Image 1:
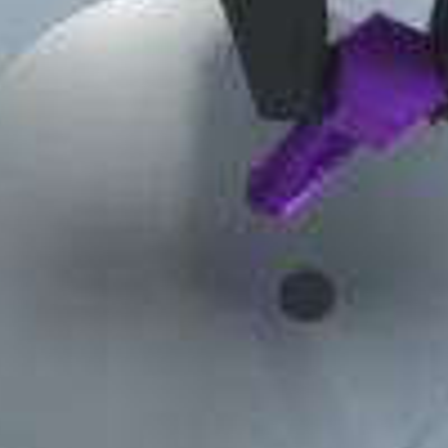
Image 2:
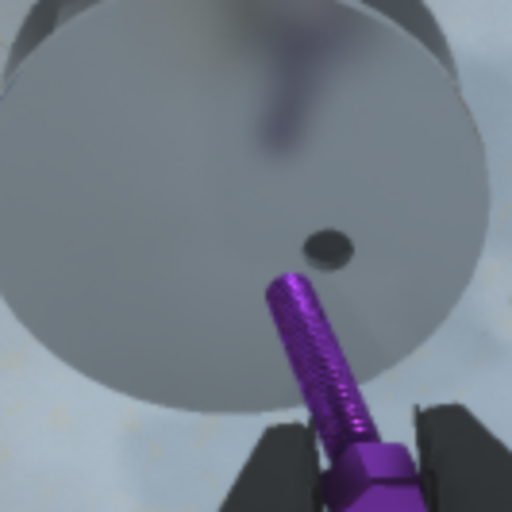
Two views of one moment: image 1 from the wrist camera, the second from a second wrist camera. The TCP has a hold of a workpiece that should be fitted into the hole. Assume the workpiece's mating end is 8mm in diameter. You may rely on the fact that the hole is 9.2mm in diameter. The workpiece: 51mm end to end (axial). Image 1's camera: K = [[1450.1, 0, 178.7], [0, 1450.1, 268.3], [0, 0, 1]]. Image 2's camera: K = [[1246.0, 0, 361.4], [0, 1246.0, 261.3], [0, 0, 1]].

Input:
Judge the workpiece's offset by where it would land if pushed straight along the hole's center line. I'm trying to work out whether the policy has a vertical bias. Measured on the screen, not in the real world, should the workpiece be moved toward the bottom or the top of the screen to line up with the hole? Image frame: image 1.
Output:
Bottom
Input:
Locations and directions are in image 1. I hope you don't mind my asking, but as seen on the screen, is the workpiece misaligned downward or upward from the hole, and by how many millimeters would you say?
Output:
Upward, 10 mm
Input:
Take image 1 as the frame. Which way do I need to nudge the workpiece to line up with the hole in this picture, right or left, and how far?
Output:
Right, 7 mm
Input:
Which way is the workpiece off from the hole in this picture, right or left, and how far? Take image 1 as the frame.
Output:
Left, 7 mm
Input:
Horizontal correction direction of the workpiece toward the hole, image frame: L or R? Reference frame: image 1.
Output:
R
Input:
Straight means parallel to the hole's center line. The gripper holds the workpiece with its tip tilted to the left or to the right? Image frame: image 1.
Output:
The tip is tilted to the left.
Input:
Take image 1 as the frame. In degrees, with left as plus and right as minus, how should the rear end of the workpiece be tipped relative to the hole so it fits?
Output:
+11°
